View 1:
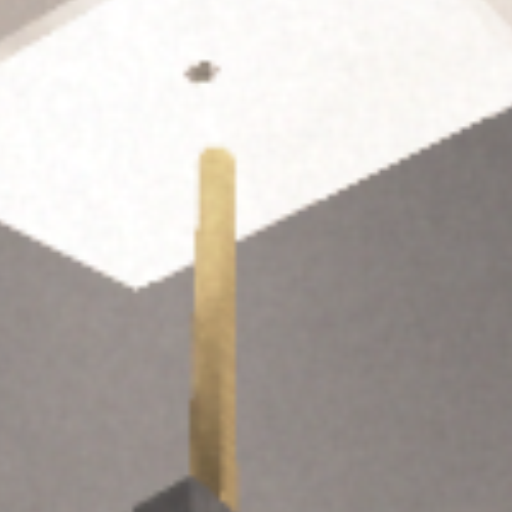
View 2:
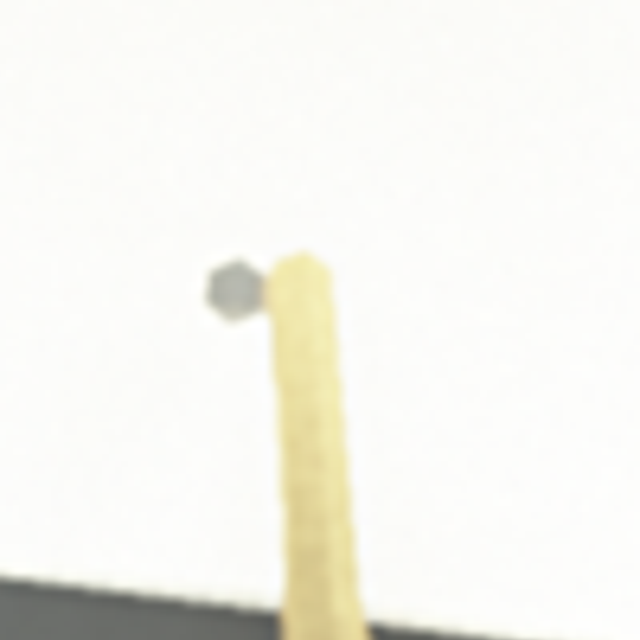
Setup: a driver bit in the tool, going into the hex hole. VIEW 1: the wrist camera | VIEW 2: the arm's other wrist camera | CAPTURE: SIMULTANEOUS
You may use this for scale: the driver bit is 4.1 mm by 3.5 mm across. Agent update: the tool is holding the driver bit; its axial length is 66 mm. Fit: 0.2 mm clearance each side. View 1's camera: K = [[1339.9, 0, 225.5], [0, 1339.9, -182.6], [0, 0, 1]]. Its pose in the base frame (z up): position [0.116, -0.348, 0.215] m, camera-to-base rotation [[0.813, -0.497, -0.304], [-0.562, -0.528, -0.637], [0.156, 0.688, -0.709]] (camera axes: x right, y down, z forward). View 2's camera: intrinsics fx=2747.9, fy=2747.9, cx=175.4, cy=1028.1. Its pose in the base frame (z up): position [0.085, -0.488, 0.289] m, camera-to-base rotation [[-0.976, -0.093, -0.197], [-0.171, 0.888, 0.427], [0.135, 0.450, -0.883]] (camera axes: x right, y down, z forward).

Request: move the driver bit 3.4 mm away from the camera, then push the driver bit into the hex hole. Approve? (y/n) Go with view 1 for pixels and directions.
No. That move goes the wrong way. Swing the driver bit's rear end 7° right and 20° away from the camera, pivoting on its tip. Twist it 2° clockwise, as seen from its rear end. Shift the driver bit 3.4 mm toward the camera. Then slide it straight in.
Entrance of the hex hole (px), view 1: [201, 72]
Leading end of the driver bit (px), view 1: [216, 157]
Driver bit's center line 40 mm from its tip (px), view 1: [212, 474]
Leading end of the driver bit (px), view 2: [299, 276]
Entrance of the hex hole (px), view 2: [235, 291]
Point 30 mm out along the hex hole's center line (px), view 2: [329, 422]
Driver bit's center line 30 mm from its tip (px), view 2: [323, 611]
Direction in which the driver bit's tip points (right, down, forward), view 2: [-0.01, -0.73, 0.69]
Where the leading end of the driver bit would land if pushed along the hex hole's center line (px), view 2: [273, 245]
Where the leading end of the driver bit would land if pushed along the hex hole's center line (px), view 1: [204, 89]
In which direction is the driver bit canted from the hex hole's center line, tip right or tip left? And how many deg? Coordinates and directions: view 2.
Right, 7°
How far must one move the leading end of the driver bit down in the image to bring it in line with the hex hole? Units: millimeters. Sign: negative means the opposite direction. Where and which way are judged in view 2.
2.6
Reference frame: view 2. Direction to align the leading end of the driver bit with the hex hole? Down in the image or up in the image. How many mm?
Down, 2.6 mm
